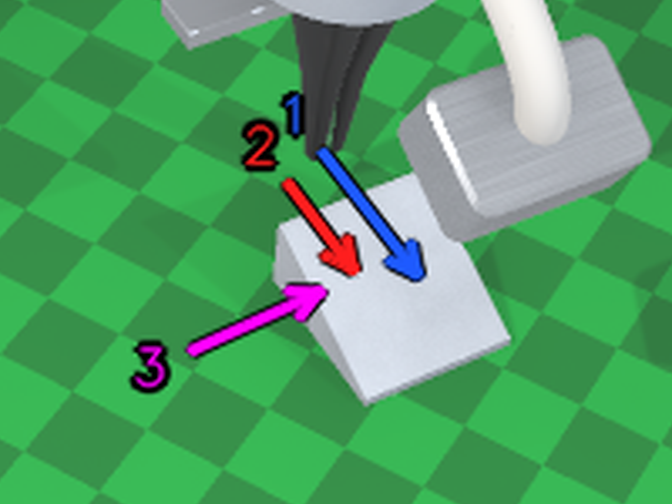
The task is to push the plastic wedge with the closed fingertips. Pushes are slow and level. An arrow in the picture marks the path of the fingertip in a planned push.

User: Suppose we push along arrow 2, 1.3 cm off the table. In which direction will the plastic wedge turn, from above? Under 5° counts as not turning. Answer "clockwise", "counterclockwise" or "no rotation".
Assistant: counterclockwise
